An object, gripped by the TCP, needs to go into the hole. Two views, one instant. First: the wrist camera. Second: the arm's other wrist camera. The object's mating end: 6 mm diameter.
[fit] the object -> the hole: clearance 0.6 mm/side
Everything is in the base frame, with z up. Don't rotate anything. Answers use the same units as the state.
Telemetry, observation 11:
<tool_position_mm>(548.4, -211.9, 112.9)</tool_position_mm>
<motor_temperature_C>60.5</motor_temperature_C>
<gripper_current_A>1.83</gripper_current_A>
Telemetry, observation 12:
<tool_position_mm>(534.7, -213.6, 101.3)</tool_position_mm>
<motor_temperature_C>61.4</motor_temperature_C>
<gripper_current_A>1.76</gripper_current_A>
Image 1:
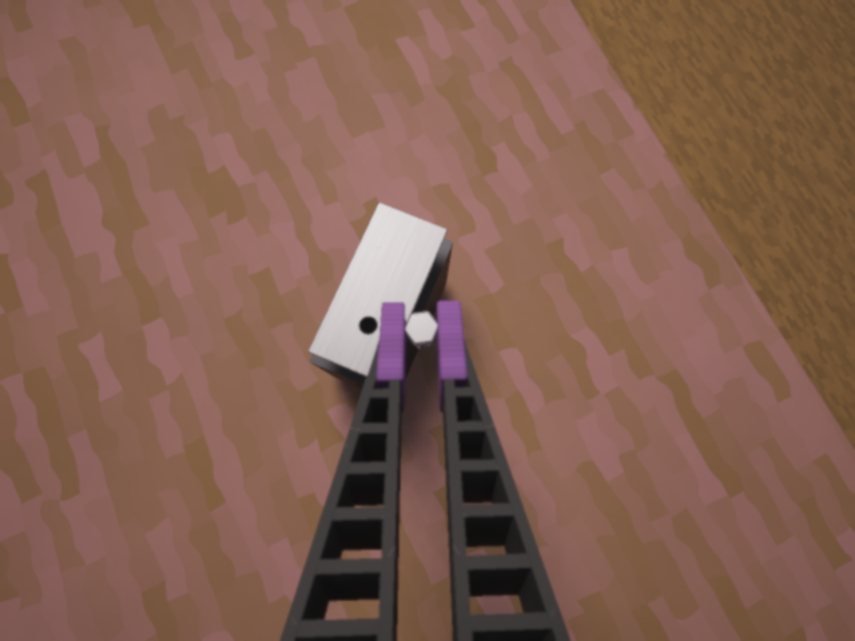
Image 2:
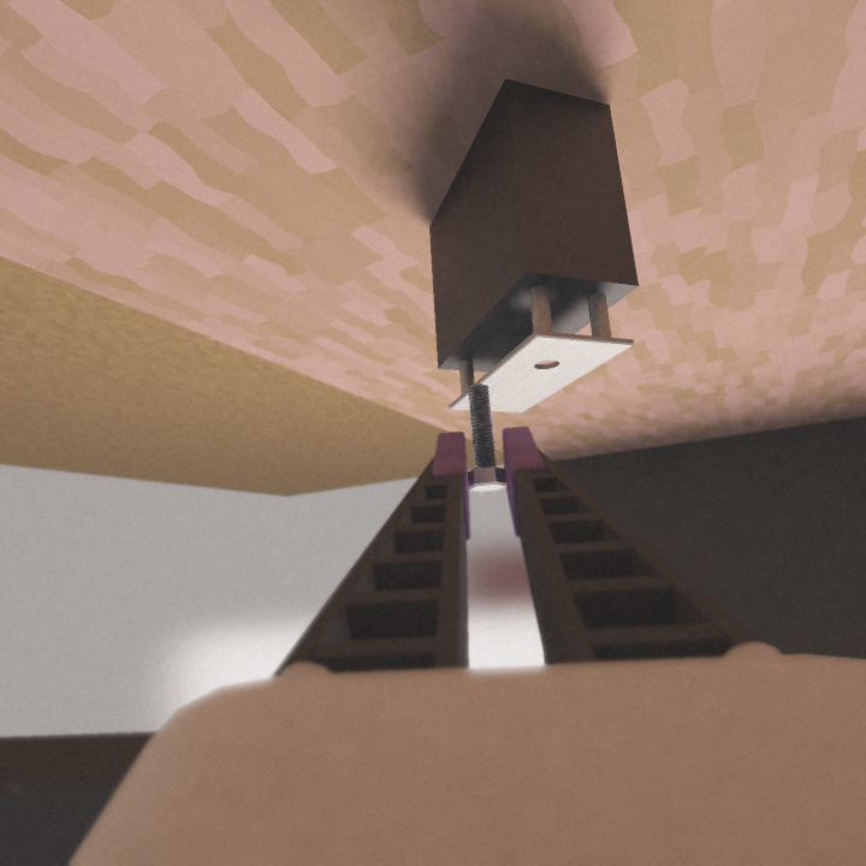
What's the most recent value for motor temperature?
61.4 C
